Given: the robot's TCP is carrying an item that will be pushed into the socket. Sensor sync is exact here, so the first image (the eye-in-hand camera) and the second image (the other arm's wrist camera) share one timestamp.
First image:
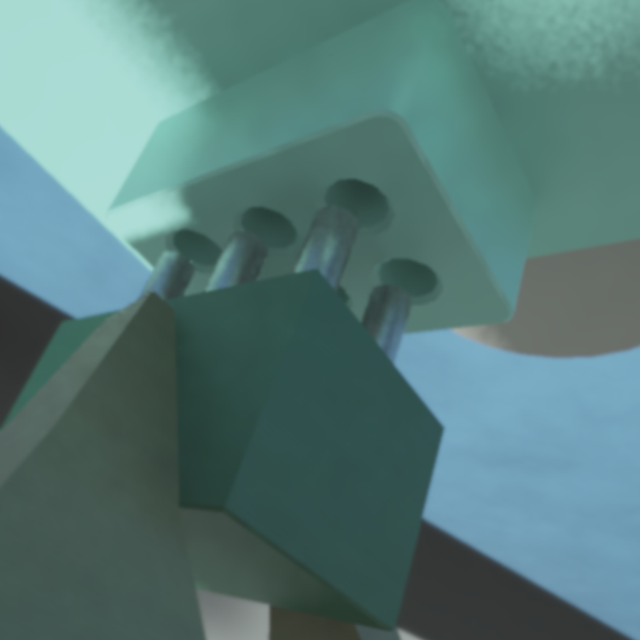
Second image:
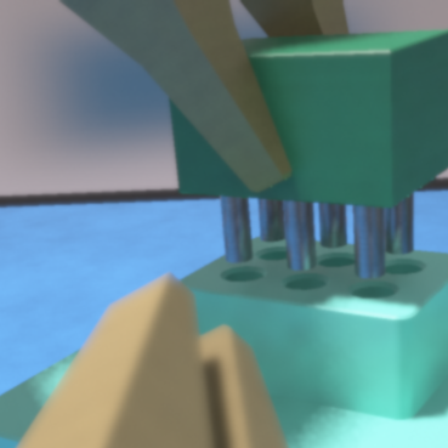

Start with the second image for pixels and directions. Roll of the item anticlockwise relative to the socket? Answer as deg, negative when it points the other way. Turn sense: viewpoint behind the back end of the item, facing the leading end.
0
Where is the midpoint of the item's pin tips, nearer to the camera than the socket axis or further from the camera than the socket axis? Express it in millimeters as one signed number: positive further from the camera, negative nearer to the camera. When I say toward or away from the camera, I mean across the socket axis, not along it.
-1
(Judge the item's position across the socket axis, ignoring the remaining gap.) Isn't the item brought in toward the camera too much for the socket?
Yes
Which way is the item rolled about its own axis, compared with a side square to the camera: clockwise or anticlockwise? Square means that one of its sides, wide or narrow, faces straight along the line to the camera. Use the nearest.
clockwise
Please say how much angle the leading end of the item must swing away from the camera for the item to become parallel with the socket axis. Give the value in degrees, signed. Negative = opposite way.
0
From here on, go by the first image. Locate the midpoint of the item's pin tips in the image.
[278, 280]
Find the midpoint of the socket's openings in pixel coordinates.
[294, 266]
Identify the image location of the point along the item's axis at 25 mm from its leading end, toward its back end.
[200, 468]
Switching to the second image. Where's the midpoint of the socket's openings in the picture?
[321, 270]
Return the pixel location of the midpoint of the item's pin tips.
[318, 254]
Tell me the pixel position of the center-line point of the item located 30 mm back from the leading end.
[309, 71]
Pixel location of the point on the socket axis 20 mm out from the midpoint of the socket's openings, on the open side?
[316, 153]
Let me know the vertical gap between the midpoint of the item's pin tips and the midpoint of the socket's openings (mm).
3 mm
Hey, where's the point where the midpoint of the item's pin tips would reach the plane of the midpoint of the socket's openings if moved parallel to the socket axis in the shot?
[319, 272]
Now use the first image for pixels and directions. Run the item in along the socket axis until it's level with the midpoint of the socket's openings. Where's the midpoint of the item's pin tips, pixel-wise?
[287, 259]
